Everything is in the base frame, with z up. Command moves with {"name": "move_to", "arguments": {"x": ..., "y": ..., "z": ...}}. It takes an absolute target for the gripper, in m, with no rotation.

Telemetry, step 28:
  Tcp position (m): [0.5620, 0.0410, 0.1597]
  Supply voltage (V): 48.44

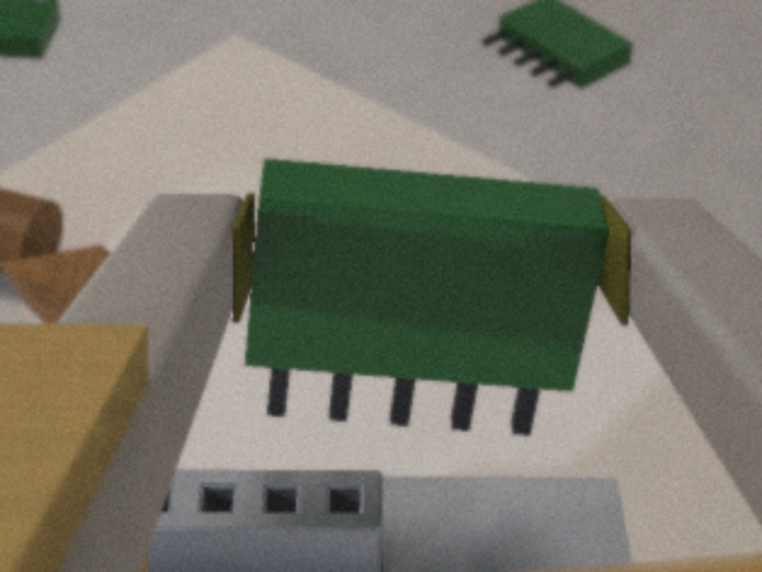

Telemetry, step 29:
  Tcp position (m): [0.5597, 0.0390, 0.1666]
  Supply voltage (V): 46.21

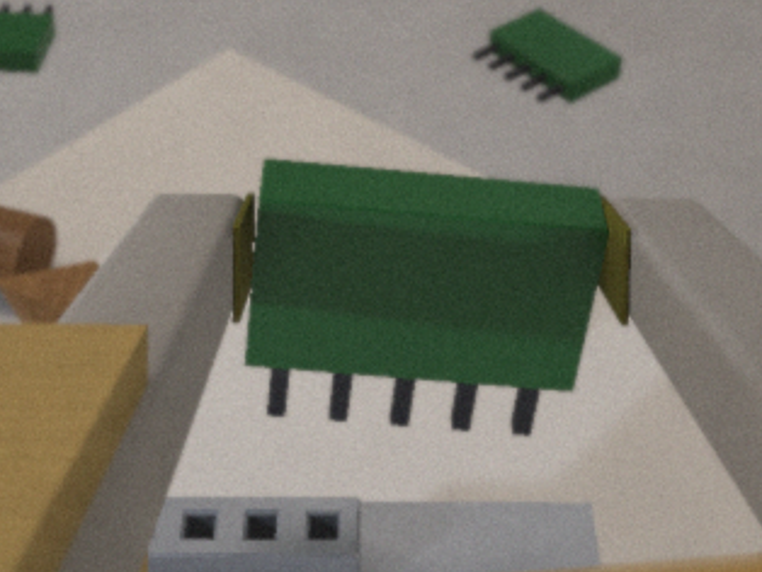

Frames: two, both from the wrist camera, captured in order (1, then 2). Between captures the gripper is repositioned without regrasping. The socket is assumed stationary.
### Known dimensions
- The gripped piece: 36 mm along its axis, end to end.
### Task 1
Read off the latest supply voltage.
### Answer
46.21 V

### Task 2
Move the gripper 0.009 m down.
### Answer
{"name": "move_to", "arguments": {"x": 0.5597, "y": 0.0390, "z": 0.1576}}

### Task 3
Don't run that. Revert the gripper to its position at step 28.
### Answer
{"name": "move_to", "arguments": {"x": 0.5620, "y": 0.0410, "z": 0.1597}}
